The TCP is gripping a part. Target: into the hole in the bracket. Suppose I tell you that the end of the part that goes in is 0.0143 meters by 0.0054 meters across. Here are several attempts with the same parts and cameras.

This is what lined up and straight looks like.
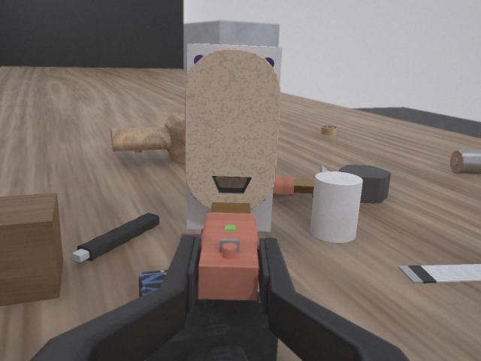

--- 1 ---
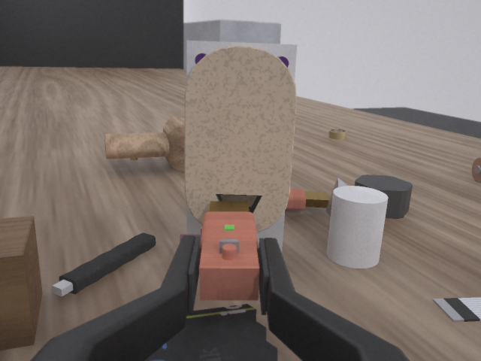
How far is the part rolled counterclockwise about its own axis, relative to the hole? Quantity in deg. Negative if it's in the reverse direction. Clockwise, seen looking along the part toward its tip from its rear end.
1.3
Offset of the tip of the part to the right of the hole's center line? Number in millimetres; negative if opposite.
-4
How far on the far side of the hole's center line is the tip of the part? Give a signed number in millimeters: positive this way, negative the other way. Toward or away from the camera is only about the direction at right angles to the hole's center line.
1
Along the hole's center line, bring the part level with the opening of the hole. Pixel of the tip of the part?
(229, 205)
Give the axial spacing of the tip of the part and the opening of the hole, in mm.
2 mm
